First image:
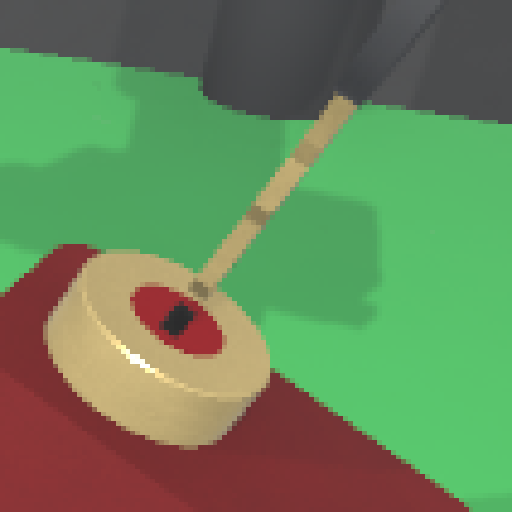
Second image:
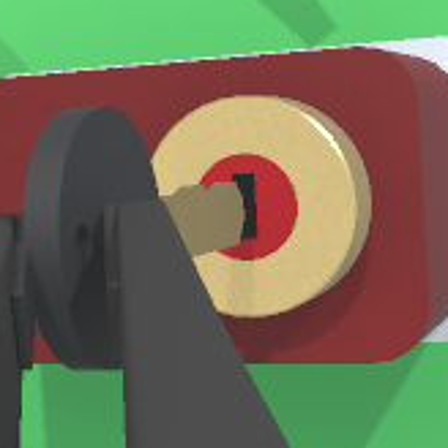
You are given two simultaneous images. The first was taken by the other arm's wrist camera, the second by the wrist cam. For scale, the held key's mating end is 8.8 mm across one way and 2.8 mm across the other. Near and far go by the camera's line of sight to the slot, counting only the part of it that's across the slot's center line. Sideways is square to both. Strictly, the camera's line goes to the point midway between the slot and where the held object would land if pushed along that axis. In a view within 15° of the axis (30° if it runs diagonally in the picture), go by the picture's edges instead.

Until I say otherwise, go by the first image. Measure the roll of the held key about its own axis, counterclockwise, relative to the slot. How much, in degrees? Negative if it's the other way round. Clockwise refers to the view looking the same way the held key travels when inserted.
0

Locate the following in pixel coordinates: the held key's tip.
x=199, y=291

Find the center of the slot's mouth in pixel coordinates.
x=177, y=320

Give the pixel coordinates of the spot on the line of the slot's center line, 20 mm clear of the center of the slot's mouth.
x=264, y=207

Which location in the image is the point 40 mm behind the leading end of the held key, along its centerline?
x=397, y=35

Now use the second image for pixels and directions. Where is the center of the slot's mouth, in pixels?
x=245, y=207

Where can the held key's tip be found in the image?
x=233, y=209

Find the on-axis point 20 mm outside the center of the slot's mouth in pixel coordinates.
x=198, y=217

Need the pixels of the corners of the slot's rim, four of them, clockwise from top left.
x=231, y=174, x=254, y=172, x=258, y=240, x=236, y=241

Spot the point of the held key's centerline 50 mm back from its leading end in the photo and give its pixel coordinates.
x=81, y=242

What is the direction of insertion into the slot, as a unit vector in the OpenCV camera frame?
[0.37, -0.06, 0.93]

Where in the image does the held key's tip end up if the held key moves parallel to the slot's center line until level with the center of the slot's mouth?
x=245, y=207

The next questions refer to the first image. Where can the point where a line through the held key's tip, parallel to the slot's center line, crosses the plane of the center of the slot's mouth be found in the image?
x=177, y=319
